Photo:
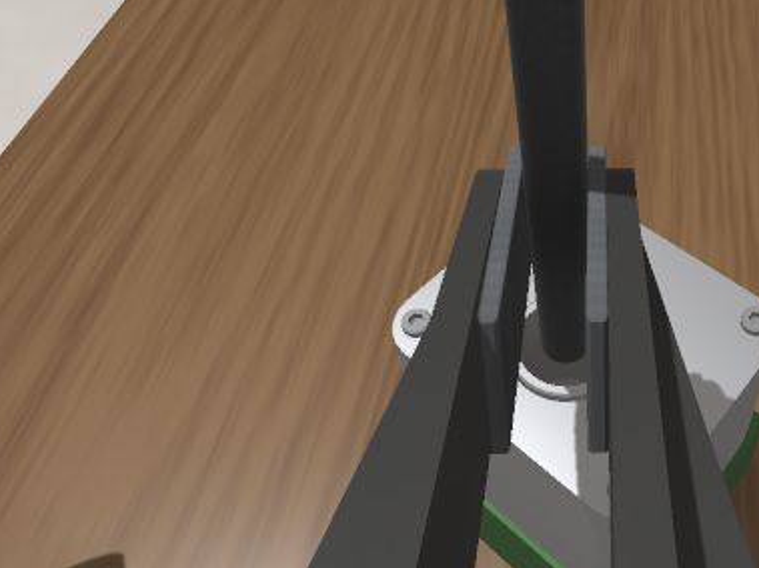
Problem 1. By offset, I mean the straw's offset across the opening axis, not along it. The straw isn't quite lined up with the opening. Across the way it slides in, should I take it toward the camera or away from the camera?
away

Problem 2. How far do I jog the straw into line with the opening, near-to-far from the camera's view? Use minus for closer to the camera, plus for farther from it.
+6.4 mm

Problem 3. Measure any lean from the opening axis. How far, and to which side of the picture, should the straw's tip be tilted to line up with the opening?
2° to the left
